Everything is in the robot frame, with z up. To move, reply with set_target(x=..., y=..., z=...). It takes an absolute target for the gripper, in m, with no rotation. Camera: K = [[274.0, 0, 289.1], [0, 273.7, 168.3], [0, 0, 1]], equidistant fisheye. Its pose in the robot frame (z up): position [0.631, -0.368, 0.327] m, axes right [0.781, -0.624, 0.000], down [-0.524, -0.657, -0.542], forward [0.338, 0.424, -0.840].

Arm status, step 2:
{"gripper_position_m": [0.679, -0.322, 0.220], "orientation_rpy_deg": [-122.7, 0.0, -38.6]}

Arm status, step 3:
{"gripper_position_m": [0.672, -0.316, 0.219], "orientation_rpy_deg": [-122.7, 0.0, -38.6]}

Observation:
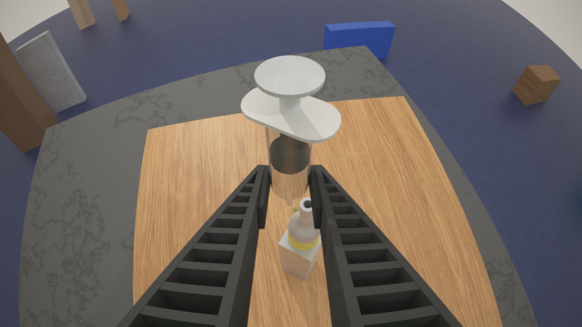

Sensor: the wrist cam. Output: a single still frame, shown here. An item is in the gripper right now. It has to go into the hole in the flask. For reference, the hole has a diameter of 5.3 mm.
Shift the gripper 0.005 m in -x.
set_target(x=0.667, y=-0.316, z=0.219)
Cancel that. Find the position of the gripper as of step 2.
[0.679, -0.322, 0.220]
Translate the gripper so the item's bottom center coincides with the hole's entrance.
set_target(x=0.682, y=-0.320, z=0.210)
